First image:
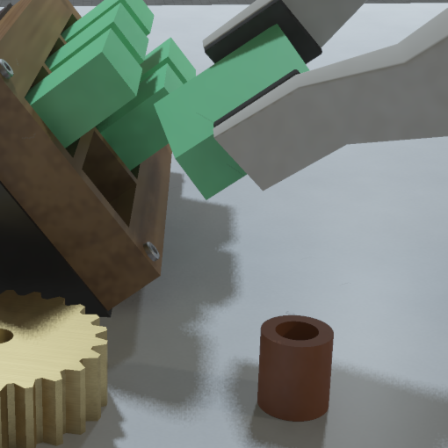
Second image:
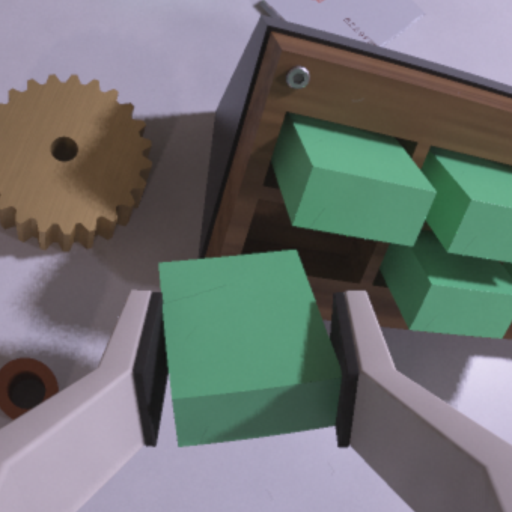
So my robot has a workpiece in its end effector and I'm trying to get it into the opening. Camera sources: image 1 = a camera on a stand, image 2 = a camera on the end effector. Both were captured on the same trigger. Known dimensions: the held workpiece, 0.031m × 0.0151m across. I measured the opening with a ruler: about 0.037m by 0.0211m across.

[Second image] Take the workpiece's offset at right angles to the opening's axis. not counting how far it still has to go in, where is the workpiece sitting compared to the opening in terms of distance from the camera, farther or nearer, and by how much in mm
nearer, 13.3 mm

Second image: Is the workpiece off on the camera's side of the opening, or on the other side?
the camera's side

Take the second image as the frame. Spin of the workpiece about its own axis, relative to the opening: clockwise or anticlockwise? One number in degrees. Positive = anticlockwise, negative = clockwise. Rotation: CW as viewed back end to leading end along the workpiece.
16

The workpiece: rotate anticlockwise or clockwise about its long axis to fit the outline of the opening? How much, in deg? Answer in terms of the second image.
16 deg clockwise

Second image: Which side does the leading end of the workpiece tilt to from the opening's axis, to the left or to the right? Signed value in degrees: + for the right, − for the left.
-2

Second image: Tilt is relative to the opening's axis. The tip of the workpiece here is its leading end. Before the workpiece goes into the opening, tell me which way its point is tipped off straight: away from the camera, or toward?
Toward

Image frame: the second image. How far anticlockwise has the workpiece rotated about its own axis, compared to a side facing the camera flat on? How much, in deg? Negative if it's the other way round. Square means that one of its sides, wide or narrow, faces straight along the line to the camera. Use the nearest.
-9
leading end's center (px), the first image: (179, 150)
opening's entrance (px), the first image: (110, 176)
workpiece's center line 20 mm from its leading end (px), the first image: (244, 108)
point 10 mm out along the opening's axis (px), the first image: (138, 157)
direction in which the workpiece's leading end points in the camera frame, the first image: [-0.82, 0.53, 0.20]
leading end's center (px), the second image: (228, 282)
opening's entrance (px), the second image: (312, 243)
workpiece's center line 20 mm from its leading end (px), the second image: (242, 344)
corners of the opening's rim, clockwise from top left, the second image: (258, 198), (385, 222), (359, 283), (237, 264)
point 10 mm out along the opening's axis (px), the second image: (319, 264)
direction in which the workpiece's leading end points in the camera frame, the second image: [-0.18, -0.49, 0.86]
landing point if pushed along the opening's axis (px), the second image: (220, 224)
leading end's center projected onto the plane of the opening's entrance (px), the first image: (100, 205)

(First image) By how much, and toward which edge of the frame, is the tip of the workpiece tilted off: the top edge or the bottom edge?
2° toward the top edge
